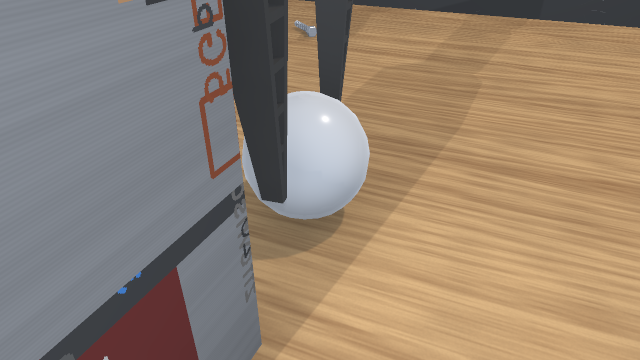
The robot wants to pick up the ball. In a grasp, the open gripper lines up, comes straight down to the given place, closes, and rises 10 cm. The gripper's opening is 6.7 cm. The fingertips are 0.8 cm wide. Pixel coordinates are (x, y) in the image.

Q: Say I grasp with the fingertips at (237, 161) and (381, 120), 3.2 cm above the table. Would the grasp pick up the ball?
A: Yes.
